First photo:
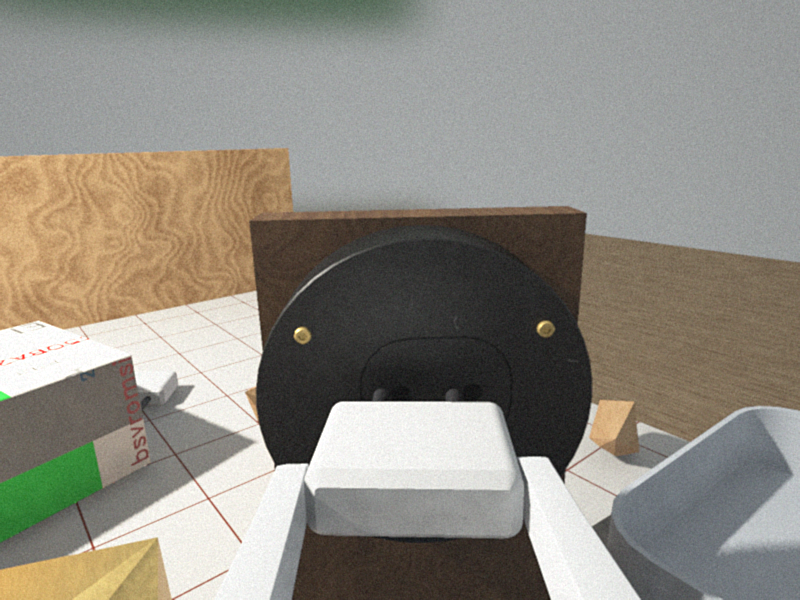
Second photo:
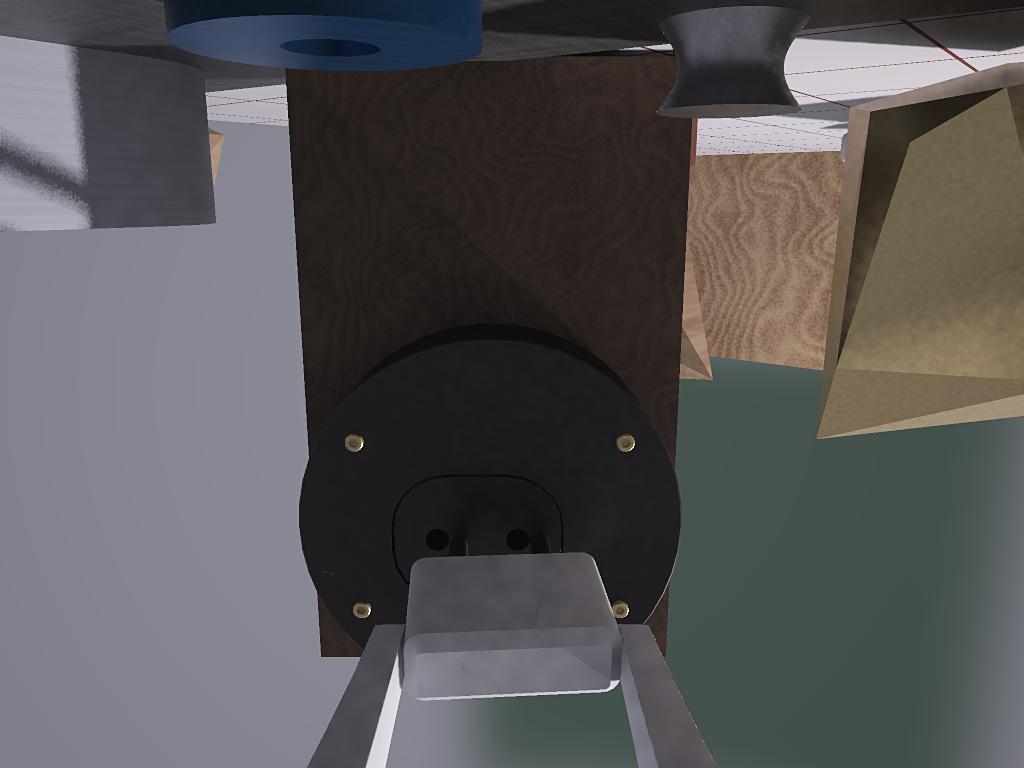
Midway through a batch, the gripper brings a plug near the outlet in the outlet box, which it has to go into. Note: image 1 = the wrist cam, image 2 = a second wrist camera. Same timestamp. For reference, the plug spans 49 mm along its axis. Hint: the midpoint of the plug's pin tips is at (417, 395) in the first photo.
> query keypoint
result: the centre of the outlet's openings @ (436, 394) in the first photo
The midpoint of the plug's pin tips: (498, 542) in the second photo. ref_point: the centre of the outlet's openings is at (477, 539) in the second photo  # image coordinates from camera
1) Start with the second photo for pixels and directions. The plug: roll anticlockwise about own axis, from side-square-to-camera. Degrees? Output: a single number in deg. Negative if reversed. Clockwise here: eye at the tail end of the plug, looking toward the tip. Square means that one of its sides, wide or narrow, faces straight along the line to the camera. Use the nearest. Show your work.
Across its tip, its midline runs from (449, 544) to (547, 540)
Square to the camera, that would run from (449, 549) to (547, 536)
So it's rolled about 6° clockwise
=> -6
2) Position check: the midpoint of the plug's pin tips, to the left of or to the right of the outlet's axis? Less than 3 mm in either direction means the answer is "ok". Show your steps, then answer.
Tip at (498, 542), outlet at (477, 539)
Gap along the axis ≈ 1.0 mm
Pushed straight in, it lands at (498, 540)
Its miss has a component of 21.3 px to the right
Scale that way ≈ 4.23 px/mm
Offset = 21.3 / 4.23 = 5.0 mm
=> Right
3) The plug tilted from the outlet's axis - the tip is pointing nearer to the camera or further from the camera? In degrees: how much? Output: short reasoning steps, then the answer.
Tip at (498, 542)
30 mm back along its center line: (507, 612)
If it were straight, that would be at (496, 606)
The difference has a component of 6.3 px further from the camera
At about 4.56 px/mm, that's 6.3 / 4.56 = 1.4 mm
Its tail end leans asin(1.4 / 30) = 3° that way, so its tip points nearer to the camera
=> 3° nearer
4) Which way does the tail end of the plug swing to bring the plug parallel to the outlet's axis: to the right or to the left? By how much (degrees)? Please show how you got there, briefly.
Tip at (498, 542)
30 mm back along its center line: (507, 612)
If it were straight, that would be at (496, 606)
The difference has a component of 11.7 px to the right
At about 5.02 px/mm, that's 11.7 / 5.02 = 2.3 mm
Its tail end leans asin(2.3 / 30) = 4° that way, so its tip points to the left
=> 4° left
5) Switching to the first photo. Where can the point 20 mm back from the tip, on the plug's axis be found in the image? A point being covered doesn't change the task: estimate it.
(416, 432)
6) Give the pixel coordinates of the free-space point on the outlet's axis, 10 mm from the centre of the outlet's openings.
(440, 412)
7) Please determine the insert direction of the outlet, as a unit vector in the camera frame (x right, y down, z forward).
[-0.02, -0.29, 0.96]
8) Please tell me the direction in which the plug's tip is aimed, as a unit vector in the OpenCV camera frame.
[0.05, -0.24, 0.97]
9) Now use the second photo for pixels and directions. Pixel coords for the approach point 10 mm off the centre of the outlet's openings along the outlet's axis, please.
(475, 558)
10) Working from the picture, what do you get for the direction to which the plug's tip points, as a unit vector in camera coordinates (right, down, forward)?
[-0.07, -0.28, 0.96]
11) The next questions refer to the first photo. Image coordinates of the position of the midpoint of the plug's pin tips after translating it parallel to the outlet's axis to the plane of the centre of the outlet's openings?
(417, 393)
